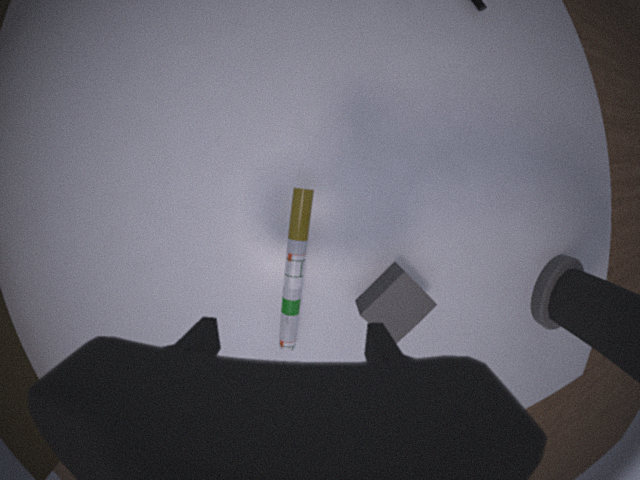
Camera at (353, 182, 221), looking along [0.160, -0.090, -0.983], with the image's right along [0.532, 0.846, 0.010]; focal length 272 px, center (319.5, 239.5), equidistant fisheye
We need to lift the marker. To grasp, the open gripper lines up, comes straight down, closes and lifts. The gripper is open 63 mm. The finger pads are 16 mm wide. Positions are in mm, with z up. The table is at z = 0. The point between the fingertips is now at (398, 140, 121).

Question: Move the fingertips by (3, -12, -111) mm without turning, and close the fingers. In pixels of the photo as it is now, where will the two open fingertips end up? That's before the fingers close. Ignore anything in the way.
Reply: (255, 275) and (332, 277)

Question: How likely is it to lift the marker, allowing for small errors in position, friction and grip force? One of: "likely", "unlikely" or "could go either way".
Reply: could go either way

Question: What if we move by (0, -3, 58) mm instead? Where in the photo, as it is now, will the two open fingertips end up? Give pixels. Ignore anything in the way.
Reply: (153, 432) and (389, 454)

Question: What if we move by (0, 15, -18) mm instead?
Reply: (254, 301) and (387, 303)

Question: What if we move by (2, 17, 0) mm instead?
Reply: (251, 321) and (402, 322)

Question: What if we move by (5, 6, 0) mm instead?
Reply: (236, 336) and (383, 340)
